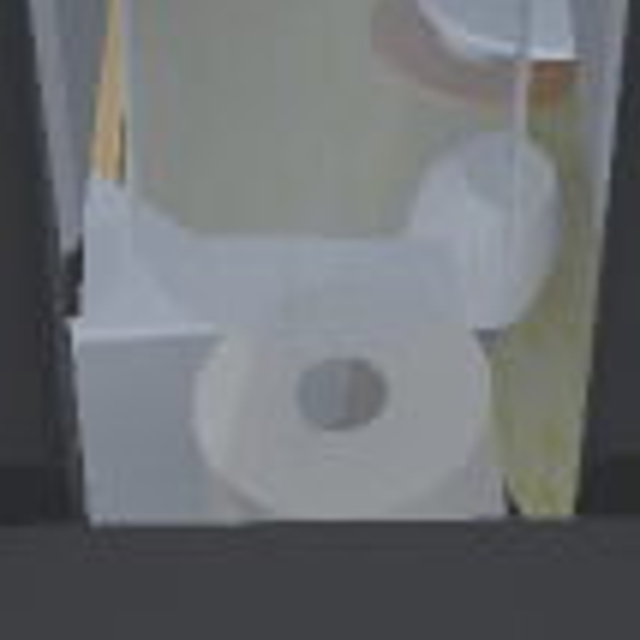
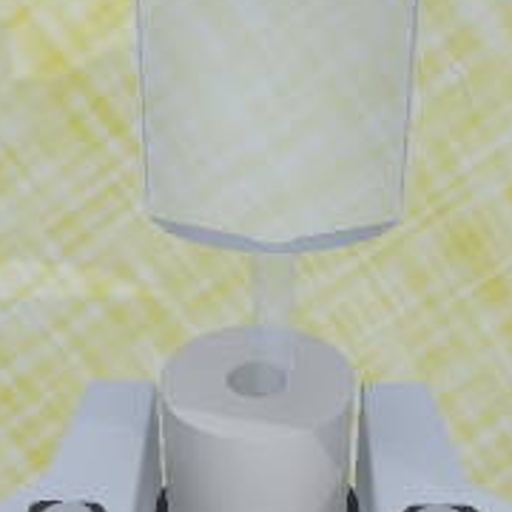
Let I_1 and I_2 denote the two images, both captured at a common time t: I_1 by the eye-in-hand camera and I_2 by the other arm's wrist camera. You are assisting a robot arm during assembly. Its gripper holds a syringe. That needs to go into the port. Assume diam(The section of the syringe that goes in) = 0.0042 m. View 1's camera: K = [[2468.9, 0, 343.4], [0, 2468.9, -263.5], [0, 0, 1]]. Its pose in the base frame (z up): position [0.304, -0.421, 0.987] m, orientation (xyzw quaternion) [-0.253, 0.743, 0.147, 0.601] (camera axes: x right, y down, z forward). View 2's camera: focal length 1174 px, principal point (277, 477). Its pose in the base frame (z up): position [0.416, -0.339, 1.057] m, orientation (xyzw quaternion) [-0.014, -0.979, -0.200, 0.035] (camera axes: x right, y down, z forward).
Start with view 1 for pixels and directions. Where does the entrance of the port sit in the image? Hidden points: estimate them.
(342, 393)
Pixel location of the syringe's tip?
(316, 412)
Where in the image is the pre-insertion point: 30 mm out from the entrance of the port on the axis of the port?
(287, 47)
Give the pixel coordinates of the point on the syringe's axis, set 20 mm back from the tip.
(322, 186)
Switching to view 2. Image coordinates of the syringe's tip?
(272, 387)
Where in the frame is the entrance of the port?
(257, 379)
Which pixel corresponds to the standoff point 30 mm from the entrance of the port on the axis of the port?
(256, 82)
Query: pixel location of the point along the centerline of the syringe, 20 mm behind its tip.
(274, 188)
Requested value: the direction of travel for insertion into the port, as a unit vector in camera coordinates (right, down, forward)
[-0.01, 0.76, 0.65]
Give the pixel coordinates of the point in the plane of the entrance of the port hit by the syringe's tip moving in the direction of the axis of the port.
(272, 389)
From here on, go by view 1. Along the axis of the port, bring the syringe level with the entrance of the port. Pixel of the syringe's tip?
(316, 415)
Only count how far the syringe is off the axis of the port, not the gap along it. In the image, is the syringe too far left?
Yes
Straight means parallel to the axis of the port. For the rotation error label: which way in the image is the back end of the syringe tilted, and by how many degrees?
Right, 7°
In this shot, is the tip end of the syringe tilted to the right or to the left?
It's tilted to the left.
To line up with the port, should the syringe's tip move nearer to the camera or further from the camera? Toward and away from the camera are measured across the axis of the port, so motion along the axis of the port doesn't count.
further
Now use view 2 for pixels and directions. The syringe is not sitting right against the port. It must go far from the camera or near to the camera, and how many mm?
Far from the camera, by 1.7 mm.
